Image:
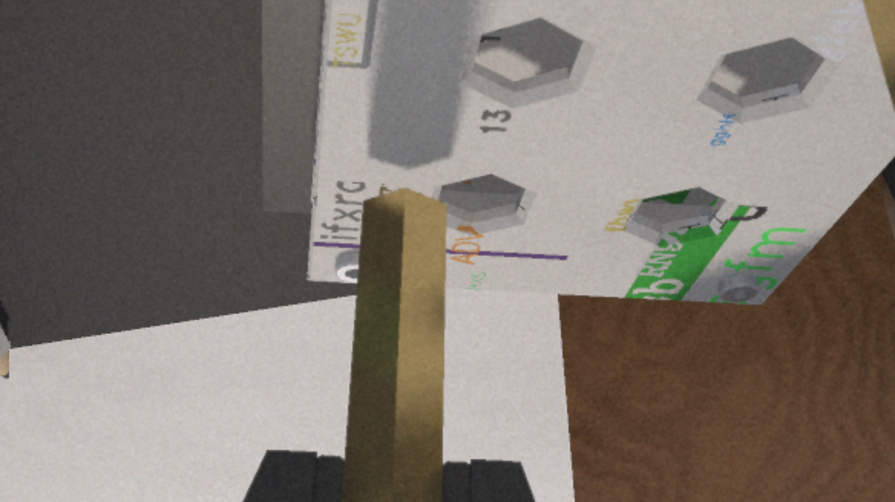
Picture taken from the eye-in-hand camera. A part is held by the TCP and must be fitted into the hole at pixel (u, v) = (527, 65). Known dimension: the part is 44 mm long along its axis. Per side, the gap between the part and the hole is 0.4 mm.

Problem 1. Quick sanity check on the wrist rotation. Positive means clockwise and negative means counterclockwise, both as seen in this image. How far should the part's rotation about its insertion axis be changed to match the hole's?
5°
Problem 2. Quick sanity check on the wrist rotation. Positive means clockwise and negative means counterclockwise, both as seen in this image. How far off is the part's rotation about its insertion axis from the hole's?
-5°
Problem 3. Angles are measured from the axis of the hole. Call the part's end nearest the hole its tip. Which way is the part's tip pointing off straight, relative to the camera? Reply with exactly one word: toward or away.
away
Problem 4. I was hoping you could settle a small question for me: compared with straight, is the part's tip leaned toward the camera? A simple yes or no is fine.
No
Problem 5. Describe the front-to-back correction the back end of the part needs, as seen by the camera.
Leaning away from the camera
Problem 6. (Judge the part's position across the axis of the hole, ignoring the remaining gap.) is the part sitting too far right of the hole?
no
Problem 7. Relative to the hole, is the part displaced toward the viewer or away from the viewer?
Away from the viewer
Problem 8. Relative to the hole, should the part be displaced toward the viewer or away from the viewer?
Toward the viewer
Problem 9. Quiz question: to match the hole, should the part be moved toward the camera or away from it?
Toward it
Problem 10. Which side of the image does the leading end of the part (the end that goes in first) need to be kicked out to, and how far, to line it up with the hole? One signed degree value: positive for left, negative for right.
2°
